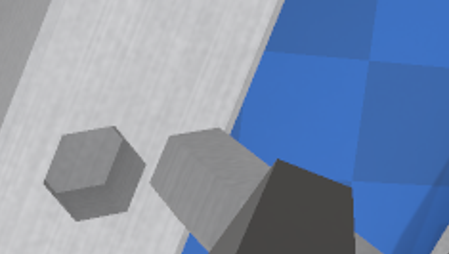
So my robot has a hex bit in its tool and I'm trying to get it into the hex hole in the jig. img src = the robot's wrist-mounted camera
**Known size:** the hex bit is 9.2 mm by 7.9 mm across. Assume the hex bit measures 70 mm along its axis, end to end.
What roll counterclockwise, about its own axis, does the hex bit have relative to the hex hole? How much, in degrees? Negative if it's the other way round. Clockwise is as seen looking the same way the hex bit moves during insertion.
-1
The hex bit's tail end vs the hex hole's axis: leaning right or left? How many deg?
0°
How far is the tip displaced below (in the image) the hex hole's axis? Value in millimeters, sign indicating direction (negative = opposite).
-2
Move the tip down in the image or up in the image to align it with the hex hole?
down
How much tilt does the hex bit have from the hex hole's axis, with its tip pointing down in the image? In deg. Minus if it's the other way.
0
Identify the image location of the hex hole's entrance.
(95, 173)
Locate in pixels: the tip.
(197, 172)
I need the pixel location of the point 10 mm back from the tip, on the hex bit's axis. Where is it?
(228, 200)
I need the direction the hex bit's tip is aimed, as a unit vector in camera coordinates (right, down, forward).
[-0.36, -0.22, 0.91]
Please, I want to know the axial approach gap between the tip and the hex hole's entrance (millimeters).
9 mm
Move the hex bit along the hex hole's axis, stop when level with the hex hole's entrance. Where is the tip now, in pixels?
(172, 149)
